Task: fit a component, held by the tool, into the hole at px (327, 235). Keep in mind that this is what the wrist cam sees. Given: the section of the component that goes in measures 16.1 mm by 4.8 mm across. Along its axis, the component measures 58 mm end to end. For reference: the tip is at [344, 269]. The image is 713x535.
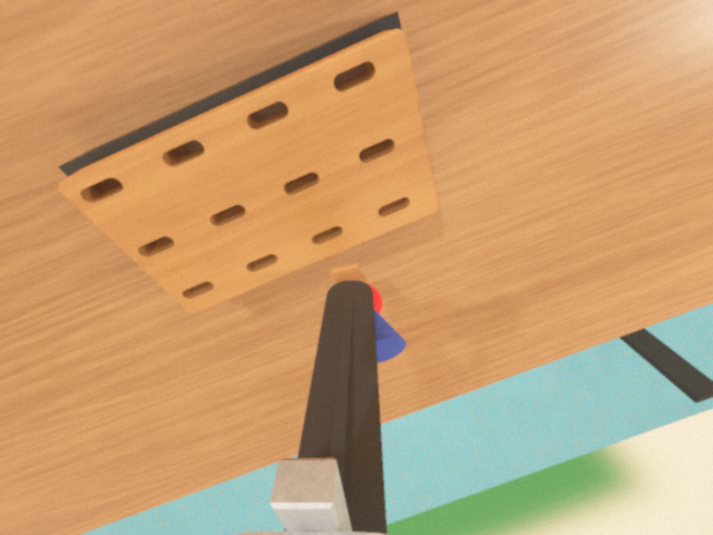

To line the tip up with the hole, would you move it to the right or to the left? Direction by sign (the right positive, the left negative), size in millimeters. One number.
-4.2
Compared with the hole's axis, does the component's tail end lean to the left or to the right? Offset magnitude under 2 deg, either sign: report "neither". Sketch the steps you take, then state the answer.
Tip at [344, 269]
50 mm back along its center line: [376, 335]
If it were straight, that would be at [364, 340]
The difference has a component of 12.7 px to the right
At about 2.45 px/mm, that's 12.7 / 2.45 = 5.2 mm
Its tail end leans asin(5.2 / 50) = 6° that way, so its tip points to the left
=> Right
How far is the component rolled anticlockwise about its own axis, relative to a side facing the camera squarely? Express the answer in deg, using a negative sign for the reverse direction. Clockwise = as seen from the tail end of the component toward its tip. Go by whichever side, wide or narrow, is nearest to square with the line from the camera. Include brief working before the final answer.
Across its tip, its midline runs from [330, 272] to [357, 266]
Square to the camera, that would run from [331, 275] to [356, 263]
So it's rolled about 16° clockwise
=> -16
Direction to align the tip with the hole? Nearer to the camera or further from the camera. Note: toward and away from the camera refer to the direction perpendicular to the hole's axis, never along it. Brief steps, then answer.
Tip at [344, 269], hole at [327, 235]
Gap along the axis ≈ 10.0 mm
Pushed straight in, it lands at [341, 259]
Its miss has a component of 26.4 px further from the camera
Scale that way ≈ 1.54 px/mm
Offset = 26.4 / 1.54 = 17.1 mm
=> Nearer
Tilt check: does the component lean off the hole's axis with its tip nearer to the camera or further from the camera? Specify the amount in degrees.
1 deg further
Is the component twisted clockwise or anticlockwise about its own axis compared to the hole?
Clockwise
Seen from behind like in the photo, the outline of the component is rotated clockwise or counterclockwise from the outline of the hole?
clockwise
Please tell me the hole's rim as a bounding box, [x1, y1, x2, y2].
[311, 226, 342, 244]
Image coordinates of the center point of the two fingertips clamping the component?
[351, 293]
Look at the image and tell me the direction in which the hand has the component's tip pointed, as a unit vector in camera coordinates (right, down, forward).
[-0.29, -0.53, 0.80]
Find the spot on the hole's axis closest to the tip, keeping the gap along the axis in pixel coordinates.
[329, 245]
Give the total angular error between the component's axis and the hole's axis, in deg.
6
